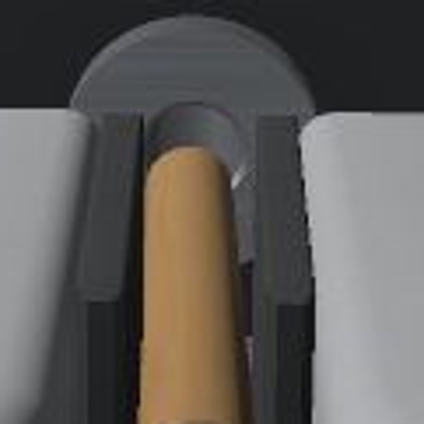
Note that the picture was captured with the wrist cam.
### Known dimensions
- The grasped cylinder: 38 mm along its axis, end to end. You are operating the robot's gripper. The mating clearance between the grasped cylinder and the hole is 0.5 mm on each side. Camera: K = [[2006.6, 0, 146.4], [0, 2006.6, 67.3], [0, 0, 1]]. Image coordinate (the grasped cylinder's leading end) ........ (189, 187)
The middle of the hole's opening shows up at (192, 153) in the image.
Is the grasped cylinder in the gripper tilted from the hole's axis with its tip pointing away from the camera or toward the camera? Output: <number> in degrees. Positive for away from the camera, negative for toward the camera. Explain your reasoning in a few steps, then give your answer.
If it were straight, the grasped cylinder would be seen about 22° from end-on
It's seen about 20° from end-on
Its rear end leans 22 - 20 = 2° toward the camera, so its tip points away from the camera
So: +2
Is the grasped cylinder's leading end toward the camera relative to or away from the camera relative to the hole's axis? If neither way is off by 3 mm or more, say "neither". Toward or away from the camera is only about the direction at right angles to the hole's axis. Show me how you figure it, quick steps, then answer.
Tip at (189, 187), hole at (192, 153)
Gap along the axis ≈ 4.4 mm
Pushed straight in, it lands at (189, 162)
Its miss has a component of 9.1 px away from the camera
Scale that way ≈ 14.58 px/mm
Offset = 9.1 / 14.58 = 0.6 mm
So: neither
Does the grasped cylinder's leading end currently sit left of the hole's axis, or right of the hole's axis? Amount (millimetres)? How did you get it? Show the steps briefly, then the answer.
Tip at (189, 187), hole at (192, 153)
Gap along the axis ≈ 4.4 mm
Pushed straight in, it lands at (189, 162)
Its miss has a component of 2.2 px left
Scale that way ≈ 15.59 px/mm
Offset = 2.2 / 15.59 = 0.1 mm
So: 0.1 mm left
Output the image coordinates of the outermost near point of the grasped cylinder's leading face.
(190, 146)
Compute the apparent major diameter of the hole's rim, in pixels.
99
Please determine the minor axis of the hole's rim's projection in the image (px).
92
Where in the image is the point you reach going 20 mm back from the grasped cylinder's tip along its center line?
(193, 315)
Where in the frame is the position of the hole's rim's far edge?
(191, 199)
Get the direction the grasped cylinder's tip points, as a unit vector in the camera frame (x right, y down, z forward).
[0.01, -0.28, 0.96]
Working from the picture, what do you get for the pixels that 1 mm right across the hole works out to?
15.6
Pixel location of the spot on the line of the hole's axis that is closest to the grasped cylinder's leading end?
(191, 178)
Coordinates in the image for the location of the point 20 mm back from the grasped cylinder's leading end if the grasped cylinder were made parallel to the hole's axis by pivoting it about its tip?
(186, 328)
